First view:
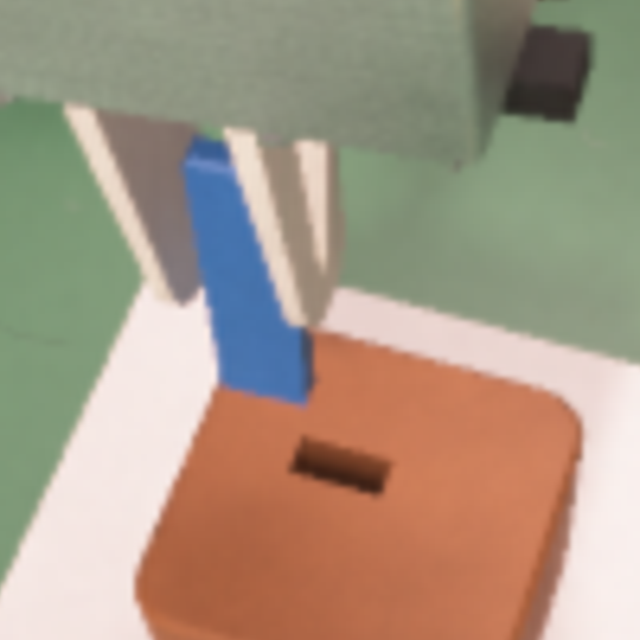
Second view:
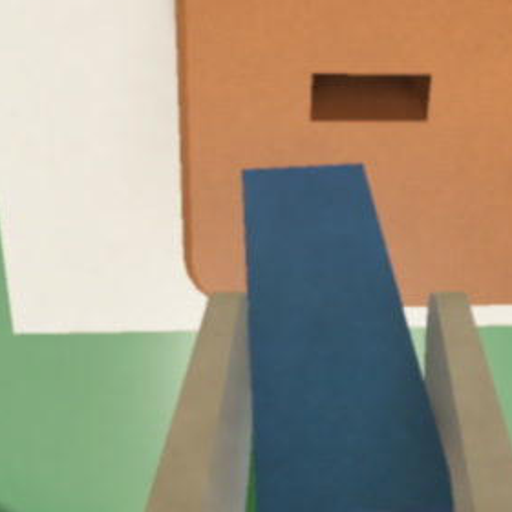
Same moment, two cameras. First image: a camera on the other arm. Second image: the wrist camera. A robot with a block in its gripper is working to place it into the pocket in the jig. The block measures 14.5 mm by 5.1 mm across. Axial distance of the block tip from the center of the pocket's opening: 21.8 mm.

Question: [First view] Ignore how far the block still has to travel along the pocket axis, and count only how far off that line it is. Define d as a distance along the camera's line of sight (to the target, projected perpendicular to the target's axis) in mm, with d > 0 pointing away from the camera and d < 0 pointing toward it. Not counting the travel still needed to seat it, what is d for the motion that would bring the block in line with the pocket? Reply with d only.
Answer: -4.0
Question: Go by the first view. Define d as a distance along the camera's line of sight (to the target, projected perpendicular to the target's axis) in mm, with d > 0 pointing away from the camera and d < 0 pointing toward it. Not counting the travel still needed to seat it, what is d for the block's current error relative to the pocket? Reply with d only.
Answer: 4.0
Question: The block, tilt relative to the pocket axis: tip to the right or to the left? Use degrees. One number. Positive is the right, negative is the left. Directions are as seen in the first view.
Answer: -2
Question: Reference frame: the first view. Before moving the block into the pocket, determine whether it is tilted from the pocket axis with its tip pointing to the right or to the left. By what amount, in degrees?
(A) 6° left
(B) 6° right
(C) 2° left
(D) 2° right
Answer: C
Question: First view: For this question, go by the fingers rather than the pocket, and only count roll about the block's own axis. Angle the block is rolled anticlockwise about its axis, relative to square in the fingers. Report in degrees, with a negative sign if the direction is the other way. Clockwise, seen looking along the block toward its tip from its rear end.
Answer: 0
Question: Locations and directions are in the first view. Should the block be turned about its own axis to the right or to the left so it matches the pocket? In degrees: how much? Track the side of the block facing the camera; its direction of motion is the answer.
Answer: Left, 3°
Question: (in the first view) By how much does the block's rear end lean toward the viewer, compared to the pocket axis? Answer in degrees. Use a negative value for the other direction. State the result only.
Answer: -1
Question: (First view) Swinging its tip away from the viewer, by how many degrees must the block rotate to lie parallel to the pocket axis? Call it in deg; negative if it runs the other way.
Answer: 1
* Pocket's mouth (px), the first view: (341, 466)
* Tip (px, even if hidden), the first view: (268, 386)
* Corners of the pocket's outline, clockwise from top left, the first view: (302, 435), (394, 461), (380, 497), (287, 471)
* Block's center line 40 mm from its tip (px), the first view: (248, 228)
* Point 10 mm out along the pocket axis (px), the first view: (337, 436)
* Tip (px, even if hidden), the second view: (302, 181)
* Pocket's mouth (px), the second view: (370, 98)
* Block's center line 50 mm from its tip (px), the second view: (351, 495)
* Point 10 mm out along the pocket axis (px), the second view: (379, 130)
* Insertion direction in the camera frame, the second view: [-0.09, -0.47, 0.88]
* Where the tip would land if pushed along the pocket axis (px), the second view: (293, 103)
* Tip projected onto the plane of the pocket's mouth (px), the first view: (280, 454)
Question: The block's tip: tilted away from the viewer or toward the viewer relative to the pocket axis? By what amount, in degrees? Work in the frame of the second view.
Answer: Away, 1°
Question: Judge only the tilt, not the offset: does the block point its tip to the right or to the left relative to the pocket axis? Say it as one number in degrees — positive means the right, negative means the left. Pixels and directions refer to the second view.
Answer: -1
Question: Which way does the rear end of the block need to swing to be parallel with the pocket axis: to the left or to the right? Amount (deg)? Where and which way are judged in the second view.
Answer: Left, 1°
